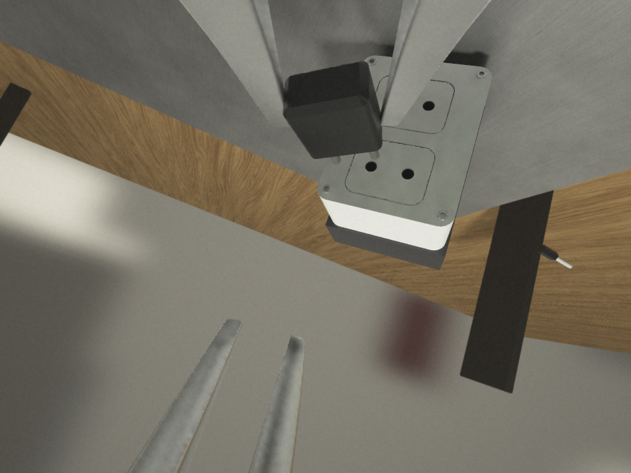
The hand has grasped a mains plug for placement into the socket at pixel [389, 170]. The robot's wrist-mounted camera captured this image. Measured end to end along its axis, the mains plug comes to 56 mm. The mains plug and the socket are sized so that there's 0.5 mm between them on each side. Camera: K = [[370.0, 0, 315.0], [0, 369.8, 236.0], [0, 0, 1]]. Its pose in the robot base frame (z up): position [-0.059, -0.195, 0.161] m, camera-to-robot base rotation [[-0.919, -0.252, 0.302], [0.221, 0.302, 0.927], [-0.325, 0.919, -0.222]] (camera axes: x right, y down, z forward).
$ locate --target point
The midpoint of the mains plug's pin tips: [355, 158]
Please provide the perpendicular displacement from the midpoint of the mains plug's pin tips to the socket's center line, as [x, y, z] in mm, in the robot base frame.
[-15.5, 0.0, -2.8]

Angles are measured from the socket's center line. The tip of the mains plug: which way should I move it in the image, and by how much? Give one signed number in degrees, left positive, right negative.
5°

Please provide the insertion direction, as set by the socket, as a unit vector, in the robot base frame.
[0.00, 1.00, 0.00]

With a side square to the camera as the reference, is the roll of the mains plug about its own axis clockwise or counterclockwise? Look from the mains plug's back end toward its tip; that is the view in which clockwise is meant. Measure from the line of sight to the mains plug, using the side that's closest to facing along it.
Clockwise

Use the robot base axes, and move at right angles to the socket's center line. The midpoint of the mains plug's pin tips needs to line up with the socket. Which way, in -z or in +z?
-z

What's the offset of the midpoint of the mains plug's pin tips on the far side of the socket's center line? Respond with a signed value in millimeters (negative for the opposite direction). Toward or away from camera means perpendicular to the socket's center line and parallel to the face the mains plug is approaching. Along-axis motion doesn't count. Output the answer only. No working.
4

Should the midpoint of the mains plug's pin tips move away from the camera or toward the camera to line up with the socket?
Toward

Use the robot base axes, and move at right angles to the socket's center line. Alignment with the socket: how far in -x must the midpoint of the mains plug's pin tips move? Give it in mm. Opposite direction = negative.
15

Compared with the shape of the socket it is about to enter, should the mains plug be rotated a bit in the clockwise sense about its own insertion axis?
Yes

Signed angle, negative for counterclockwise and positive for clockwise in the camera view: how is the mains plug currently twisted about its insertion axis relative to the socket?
-17°
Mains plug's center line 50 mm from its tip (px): [327, 95]
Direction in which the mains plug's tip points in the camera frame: [0.31, 0.27, 0.91]
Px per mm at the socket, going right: 2.0
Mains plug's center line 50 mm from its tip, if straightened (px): [339, 90]
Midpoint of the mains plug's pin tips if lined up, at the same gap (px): [388, 159]
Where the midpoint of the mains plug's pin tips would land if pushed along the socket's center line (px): [358, 169]
